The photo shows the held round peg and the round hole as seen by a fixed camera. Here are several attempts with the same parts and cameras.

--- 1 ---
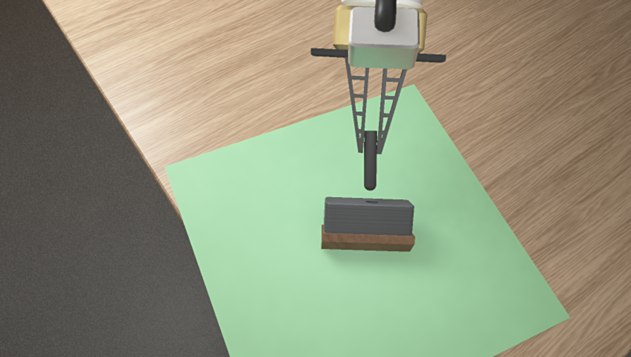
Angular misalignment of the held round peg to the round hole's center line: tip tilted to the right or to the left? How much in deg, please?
Right, 3°
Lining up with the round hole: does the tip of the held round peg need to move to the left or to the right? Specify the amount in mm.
Right, 2.6 mm
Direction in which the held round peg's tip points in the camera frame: [0.01, 0.99, 0.17]

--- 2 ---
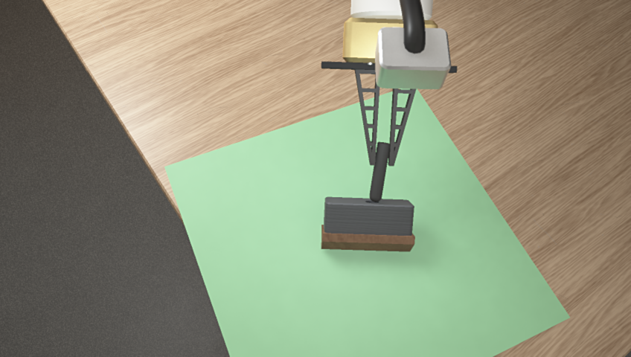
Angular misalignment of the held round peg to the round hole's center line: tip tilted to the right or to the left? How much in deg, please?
Left, 5°
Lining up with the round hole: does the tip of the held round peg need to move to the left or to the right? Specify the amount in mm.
Left, 2.5 mm
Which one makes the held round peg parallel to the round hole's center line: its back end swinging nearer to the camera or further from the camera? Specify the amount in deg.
Further, 1°
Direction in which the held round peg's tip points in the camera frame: [-0.13, 0.97, 0.21]
